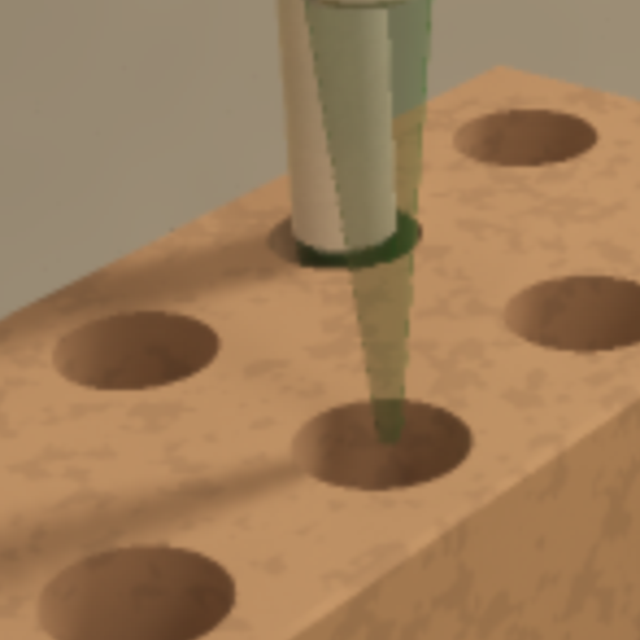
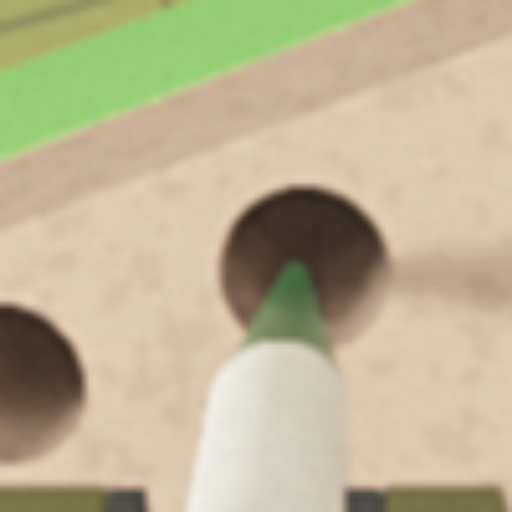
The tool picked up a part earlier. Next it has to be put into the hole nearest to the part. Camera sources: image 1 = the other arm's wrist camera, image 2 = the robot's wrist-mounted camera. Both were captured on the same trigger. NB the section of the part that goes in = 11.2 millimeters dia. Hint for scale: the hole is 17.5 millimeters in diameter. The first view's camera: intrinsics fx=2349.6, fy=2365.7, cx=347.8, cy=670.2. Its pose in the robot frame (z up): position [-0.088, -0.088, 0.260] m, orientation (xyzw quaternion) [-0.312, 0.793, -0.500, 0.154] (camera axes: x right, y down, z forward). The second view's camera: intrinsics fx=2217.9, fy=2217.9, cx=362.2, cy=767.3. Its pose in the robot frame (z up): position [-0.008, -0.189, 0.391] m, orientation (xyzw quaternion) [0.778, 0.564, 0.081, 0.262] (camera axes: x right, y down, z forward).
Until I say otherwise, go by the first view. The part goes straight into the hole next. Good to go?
Yes. It's lined up and straight, so guide it straight in.
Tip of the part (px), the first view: x=389, y=438
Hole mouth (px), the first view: x=381, y=443
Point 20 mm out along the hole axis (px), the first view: x=371, y=250
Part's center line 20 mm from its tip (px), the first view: x=380, y=245
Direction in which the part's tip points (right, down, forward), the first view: [0.05, 0.82, 0.57]
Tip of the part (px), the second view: x=295, y=273
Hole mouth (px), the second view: x=304, y=272
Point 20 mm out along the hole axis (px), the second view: x=300, y=326
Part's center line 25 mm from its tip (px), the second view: x=287, y=344
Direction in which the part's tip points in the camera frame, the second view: [0.00, -0.45, 0.89]
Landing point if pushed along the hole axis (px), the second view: x=295, y=273
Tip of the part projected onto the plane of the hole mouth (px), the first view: x=389, y=440
